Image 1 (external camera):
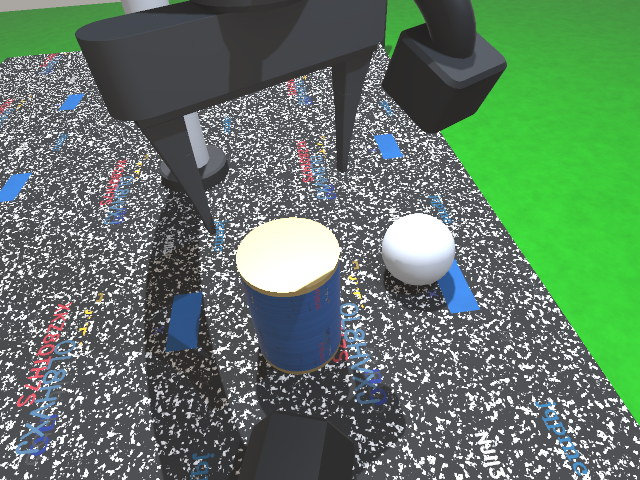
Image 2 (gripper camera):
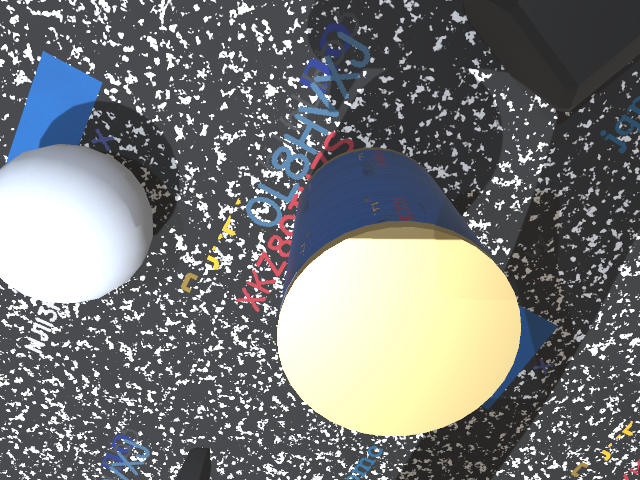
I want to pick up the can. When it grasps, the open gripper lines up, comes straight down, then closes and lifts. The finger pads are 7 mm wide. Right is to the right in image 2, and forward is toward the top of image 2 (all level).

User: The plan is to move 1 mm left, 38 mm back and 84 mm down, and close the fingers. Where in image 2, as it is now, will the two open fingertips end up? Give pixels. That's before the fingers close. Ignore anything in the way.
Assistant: (259, 369) and (494, 372)

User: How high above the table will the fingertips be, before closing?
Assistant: 74 mm

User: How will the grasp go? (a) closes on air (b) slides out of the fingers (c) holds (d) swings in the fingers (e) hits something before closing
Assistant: b

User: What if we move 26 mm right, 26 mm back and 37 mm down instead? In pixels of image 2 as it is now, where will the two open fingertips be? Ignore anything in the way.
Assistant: (328, 432) and (638, 435)

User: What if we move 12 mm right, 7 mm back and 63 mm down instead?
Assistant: (285, 332) and (563, 335)
